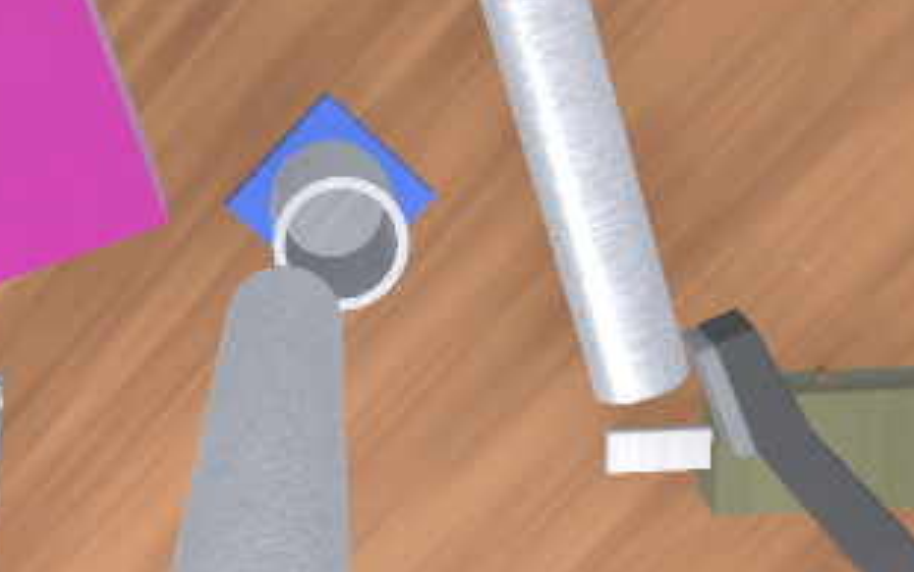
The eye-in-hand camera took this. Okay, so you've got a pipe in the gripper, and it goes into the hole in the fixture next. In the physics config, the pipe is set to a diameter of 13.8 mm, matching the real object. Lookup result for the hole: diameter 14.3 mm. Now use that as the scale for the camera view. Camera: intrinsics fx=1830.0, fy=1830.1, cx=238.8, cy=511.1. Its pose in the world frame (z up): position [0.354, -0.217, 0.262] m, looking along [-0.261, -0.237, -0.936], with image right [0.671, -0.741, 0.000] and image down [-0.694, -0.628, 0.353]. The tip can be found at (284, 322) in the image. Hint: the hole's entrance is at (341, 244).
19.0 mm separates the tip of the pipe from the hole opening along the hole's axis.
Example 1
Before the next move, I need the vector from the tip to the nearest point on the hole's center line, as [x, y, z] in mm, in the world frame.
[9.0, -2.2, 0.0]
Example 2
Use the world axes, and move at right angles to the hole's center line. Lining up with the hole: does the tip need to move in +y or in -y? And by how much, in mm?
-y, 2.2 mm
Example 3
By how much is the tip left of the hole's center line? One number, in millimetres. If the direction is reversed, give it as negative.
7.6
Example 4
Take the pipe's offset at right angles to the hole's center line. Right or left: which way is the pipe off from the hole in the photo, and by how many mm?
Left, 7.6 mm
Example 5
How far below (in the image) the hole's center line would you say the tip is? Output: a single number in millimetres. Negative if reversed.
5.2
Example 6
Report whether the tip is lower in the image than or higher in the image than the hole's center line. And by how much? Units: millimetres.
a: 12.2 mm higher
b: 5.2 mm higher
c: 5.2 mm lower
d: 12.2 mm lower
c
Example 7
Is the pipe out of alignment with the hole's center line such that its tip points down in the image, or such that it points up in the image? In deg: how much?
0°
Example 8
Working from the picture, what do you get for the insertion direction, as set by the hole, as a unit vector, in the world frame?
[0.00, 0.00, -1.00]
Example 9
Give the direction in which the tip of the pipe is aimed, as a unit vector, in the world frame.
[0.02, -0.04, -1.00]
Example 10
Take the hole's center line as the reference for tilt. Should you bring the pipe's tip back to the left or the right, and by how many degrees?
The left, 3°
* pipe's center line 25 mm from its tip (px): (278, 381)
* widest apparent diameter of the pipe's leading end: 116 px
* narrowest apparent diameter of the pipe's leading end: 112 px
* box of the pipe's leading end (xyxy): [226, 265, 341, 378]
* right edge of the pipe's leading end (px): (342, 323)
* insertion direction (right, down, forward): [0.00, -0.35, 0.94]
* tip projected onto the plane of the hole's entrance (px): (280, 284)
